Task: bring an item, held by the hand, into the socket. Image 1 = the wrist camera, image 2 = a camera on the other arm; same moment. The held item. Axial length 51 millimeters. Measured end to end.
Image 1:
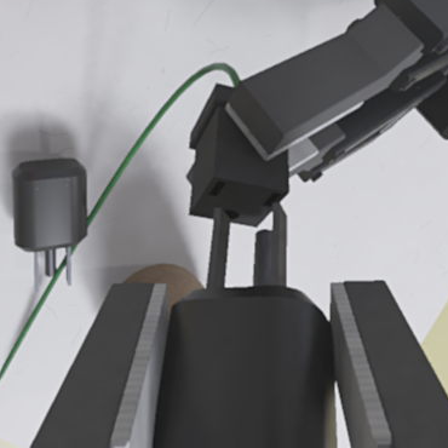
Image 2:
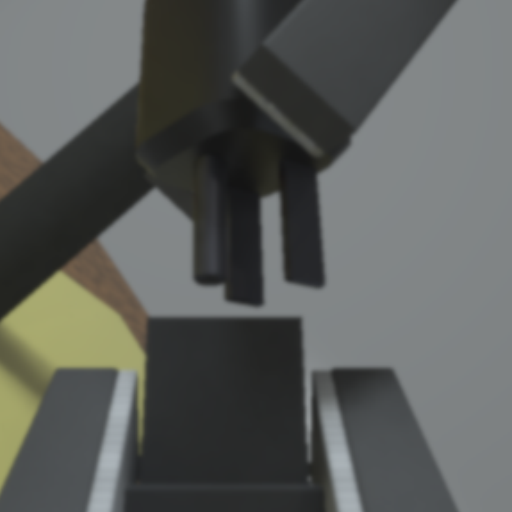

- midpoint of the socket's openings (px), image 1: (236, 204)

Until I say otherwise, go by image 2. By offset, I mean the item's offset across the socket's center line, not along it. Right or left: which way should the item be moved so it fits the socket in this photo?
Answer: left

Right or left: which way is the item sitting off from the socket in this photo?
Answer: right
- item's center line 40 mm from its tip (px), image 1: (246, 442)

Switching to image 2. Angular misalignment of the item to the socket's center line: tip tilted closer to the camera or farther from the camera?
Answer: closer
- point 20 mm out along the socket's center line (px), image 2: (224, 189)
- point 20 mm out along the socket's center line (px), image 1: (233, 295)

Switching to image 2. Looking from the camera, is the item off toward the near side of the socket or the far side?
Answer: Near side

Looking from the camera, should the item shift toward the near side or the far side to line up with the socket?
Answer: Far side
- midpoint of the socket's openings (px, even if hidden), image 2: (224, 329)
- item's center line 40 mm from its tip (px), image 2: (239, 40)

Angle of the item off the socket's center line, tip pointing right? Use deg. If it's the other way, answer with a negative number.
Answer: 1
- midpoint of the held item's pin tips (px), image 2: (245, 289)
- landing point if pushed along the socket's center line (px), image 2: (245, 323)
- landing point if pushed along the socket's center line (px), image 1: (258, 202)
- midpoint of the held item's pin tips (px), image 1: (258, 221)

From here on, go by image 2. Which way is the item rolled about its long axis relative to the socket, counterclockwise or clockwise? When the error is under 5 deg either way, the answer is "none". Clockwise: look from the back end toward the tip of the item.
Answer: counterclockwise

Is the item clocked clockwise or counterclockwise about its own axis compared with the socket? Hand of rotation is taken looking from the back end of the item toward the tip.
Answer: counterclockwise
